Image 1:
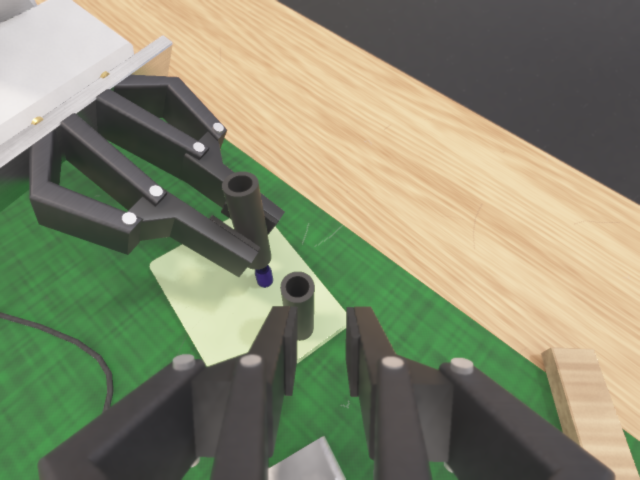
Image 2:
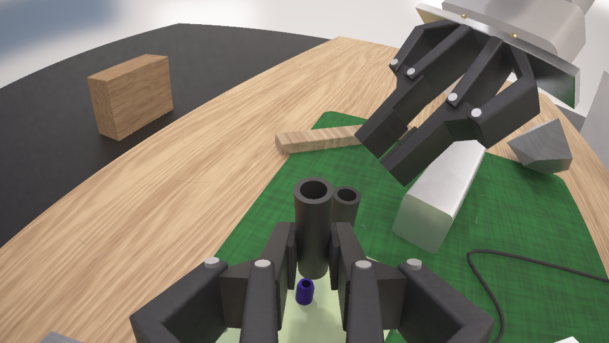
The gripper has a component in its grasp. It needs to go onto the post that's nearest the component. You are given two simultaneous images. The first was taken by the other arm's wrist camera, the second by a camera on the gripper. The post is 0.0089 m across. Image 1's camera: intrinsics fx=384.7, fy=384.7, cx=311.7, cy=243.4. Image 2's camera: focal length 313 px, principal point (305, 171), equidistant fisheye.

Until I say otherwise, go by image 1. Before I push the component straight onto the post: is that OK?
No. Tilt the component's top 7° to the near side, pivoting on its bottom. Move the component 0.1 cm right and 0.1 cm to the far side. Then push it straight on.

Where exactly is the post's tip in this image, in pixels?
(262, 268)

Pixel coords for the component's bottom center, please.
(257, 258)

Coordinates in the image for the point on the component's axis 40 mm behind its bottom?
(243, 197)

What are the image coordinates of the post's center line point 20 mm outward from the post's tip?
(257, 247)

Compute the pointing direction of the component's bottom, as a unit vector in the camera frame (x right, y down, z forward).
[0.02, 0.62, 0.79]

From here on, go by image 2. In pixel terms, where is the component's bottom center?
(312, 267)

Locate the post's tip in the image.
(306, 283)

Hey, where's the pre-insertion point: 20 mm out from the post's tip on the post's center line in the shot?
(309, 258)

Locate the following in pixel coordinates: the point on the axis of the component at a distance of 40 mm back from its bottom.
(313, 204)

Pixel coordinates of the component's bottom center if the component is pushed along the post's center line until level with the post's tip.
(310, 284)

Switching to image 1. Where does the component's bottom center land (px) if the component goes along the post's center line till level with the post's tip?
(260, 271)

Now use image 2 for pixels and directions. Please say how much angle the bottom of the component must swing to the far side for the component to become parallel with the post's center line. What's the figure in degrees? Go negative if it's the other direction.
-5

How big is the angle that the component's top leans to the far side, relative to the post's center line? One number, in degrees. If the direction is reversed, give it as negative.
-5
